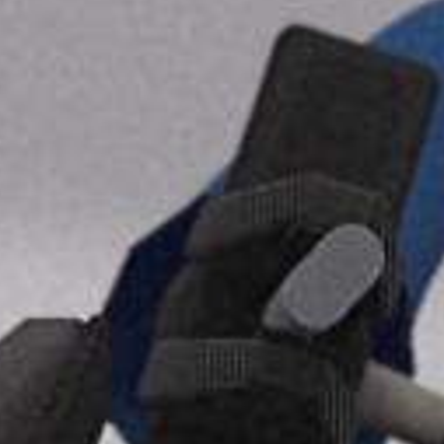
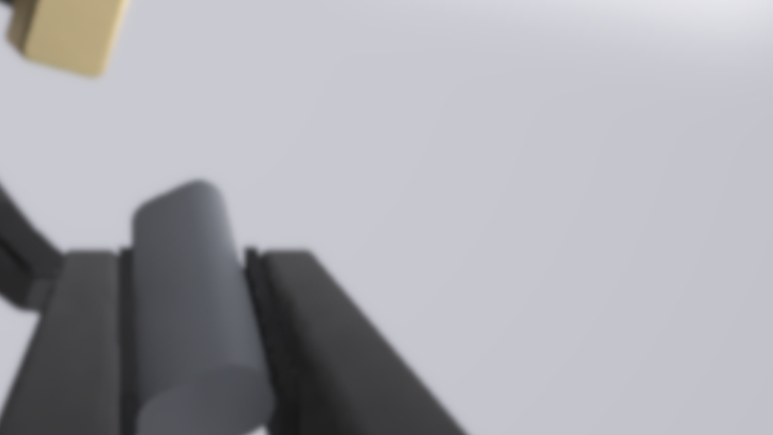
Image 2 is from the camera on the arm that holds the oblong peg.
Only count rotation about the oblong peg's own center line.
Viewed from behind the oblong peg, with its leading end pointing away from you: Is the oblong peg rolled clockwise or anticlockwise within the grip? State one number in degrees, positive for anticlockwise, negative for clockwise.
26
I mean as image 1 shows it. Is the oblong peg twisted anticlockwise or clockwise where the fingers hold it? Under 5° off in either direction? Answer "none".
Clockwise
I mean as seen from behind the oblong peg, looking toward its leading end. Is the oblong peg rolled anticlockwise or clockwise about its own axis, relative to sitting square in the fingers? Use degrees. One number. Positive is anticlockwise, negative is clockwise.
26
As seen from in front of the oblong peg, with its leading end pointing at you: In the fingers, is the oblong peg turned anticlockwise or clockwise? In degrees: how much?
Clockwise, 26°
